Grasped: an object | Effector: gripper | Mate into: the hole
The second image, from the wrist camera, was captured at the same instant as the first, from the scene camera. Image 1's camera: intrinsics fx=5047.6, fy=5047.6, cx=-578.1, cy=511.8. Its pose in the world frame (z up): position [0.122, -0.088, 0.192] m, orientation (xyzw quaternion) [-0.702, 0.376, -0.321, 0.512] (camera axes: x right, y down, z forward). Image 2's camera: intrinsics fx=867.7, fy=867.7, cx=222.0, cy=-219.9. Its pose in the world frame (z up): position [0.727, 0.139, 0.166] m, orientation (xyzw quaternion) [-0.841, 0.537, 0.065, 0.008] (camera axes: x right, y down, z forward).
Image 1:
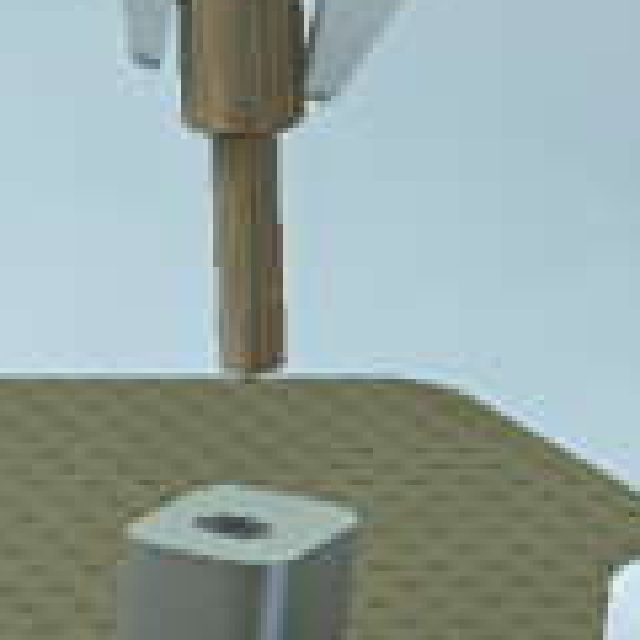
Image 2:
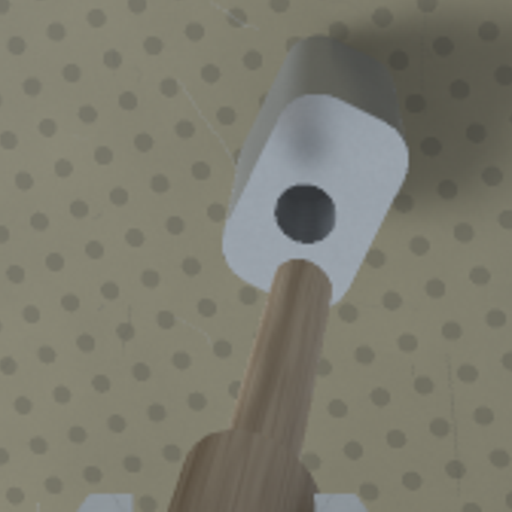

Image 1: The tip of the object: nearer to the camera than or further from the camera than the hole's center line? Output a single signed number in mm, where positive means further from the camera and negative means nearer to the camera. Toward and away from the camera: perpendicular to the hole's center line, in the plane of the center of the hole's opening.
1.2
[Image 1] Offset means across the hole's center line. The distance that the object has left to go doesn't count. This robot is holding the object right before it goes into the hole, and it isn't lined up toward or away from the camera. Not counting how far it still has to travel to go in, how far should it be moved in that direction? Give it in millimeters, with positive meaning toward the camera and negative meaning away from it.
+1.2 mm
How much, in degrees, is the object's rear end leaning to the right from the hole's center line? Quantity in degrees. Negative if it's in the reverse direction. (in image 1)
-8
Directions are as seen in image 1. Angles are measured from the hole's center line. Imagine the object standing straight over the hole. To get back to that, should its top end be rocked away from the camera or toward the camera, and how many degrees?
Away from the camera, 5 degrees.
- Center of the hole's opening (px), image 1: x=234, y=526
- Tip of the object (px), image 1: x=252, y=364
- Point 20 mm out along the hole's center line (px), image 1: x=253, y=359
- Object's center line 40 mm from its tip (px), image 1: x=240, y=27
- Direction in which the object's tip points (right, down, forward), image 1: [0.09, 0.94, 0.32]
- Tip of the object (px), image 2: x=302, y=286
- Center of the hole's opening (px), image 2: x=305, y=213
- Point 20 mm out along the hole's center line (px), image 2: x=302, y=300
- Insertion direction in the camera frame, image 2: [0.12, -0.06, 0.99]
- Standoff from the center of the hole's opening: 19.1 mm
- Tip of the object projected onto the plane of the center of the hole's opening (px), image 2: x=305, y=206
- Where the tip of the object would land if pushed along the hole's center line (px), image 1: x=234, y=523
